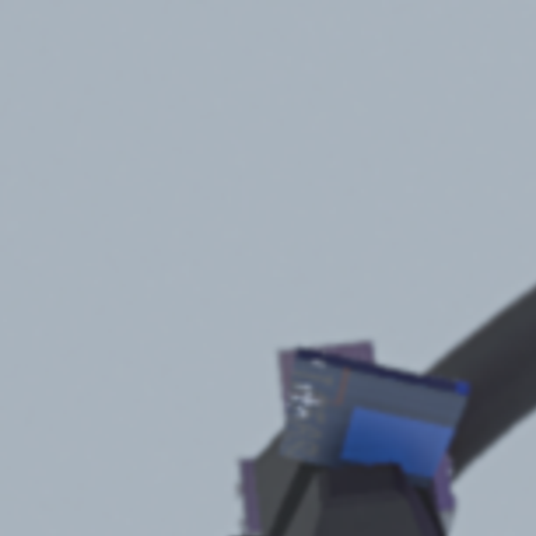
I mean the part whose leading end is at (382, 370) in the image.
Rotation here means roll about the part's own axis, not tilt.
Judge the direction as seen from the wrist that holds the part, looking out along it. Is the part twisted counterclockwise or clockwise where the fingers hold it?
Counterclockwise
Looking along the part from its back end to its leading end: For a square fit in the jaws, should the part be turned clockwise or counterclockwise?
Clockwise
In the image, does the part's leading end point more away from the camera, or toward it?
Toward
